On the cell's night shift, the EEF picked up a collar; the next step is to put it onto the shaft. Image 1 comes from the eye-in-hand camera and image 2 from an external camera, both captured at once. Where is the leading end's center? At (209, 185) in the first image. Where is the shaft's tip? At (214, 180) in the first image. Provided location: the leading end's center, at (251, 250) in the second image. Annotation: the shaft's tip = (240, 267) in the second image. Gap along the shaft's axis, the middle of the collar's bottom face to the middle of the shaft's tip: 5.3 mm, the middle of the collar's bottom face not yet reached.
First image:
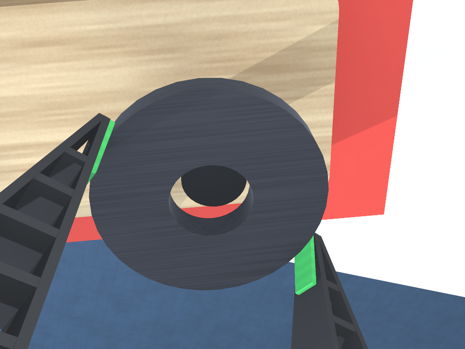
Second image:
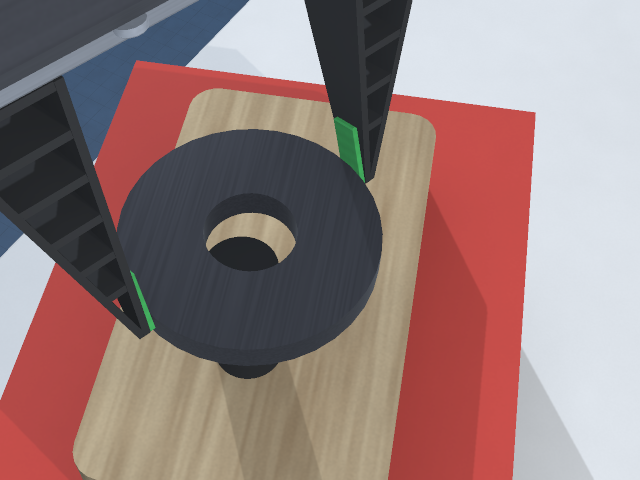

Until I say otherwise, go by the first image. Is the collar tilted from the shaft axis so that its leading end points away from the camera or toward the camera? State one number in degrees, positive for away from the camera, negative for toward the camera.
2
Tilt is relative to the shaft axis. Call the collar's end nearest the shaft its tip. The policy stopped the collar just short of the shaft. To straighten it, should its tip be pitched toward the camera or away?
Its tip should be pitched toward the camera.
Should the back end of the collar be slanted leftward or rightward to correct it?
It should be slanted leftward.
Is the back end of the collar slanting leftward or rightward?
It slants rightward.
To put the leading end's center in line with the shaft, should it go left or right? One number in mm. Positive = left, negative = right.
-1.1
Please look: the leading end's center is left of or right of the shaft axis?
Left
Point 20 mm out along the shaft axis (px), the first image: (217, 234)
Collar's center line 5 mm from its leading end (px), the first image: (210, 197)
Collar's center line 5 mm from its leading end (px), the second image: (250, 236)
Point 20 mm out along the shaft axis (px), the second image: (234, 207)
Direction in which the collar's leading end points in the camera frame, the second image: [-0.04, 0.55, 0.83]
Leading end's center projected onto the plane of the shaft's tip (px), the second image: (252, 265)
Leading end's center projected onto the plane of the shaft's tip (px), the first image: (209, 172)
